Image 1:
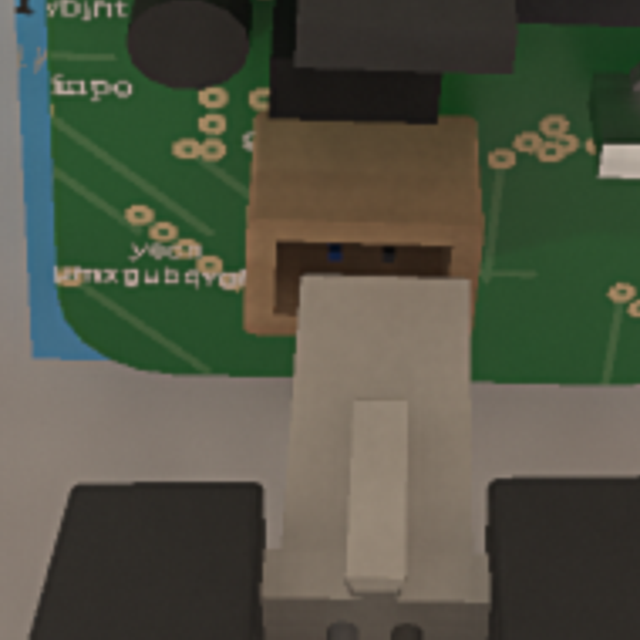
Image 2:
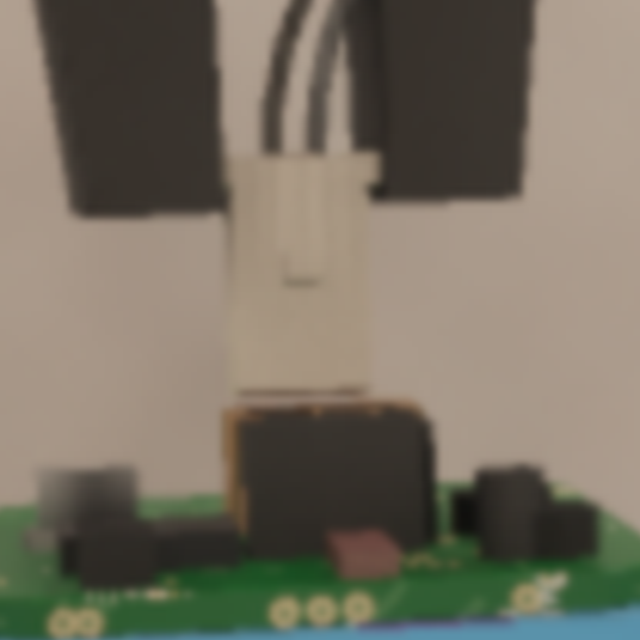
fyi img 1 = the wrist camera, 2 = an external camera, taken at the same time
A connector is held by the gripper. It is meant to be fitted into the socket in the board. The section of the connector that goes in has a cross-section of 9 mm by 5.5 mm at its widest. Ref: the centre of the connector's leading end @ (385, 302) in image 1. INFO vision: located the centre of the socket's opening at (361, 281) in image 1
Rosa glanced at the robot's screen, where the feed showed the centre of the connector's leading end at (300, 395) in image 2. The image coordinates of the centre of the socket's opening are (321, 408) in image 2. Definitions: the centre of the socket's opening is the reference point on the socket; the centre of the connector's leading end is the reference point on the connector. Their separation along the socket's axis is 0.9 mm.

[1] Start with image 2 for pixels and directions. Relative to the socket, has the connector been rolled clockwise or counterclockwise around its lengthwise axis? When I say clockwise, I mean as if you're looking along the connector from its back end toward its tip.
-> Counterclockwise
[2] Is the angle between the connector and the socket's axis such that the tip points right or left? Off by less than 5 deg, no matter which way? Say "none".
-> none
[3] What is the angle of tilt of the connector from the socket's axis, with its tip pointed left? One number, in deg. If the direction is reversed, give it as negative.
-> 1.2
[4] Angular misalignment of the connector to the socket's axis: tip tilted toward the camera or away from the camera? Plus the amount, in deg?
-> Toward, 6.5 deg
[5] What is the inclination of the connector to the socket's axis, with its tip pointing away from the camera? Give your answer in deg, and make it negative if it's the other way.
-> -6.5
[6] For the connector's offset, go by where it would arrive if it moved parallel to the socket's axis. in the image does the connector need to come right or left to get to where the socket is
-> right
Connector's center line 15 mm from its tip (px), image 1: (376, 610)
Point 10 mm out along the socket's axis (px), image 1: (360, 460)
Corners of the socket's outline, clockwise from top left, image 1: (276, 240), (452, 245), (444, 320), (273, 315)
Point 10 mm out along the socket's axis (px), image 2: (313, 258)
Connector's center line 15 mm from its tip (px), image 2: (293, 170)
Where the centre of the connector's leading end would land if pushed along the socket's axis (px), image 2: (300, 408)
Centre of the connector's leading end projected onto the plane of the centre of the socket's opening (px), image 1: (385, 287)
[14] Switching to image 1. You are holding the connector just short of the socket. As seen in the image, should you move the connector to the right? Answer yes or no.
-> No
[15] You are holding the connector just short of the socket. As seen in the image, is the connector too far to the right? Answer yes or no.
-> Yes
